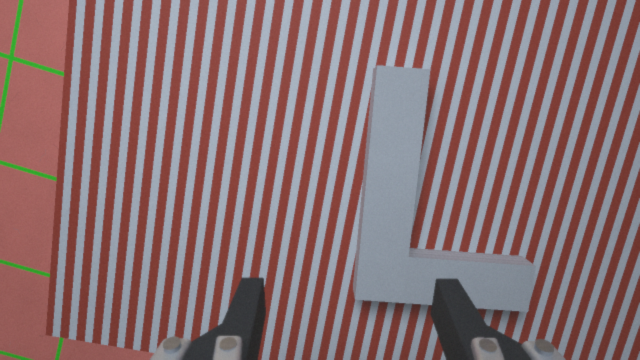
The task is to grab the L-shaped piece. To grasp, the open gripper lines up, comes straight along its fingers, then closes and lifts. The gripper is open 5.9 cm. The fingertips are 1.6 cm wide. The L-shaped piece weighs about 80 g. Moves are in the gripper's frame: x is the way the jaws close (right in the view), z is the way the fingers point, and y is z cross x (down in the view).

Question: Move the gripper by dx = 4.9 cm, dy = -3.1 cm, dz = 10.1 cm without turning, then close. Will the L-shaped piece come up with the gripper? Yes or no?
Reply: No

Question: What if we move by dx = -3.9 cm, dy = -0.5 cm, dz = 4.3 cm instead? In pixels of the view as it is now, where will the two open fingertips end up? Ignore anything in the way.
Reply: (189, 220) and (322, 221)
